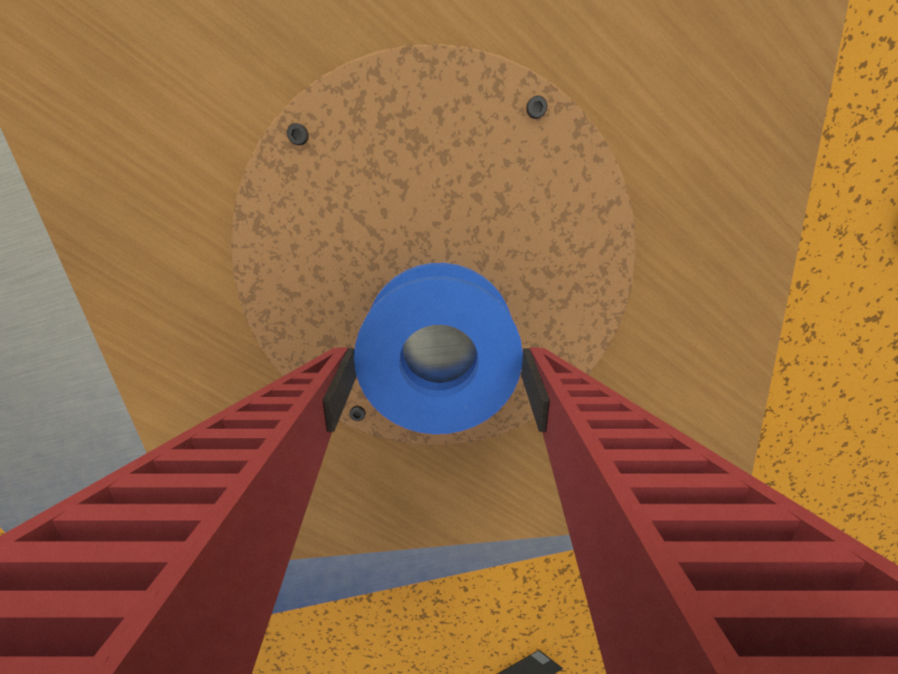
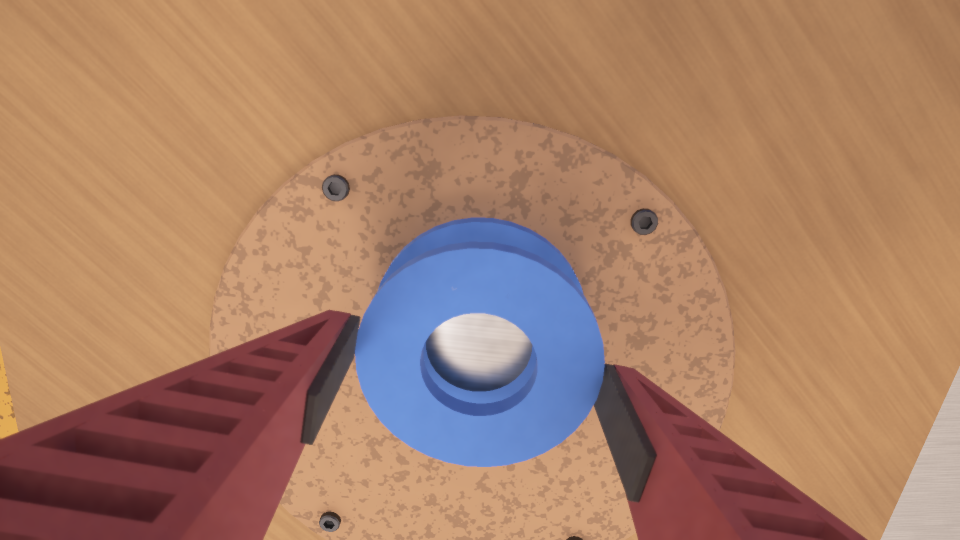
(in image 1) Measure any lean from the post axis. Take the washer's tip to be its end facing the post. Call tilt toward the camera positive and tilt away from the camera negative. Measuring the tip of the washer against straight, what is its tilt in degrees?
-2°
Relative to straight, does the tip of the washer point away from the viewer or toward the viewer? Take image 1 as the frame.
away
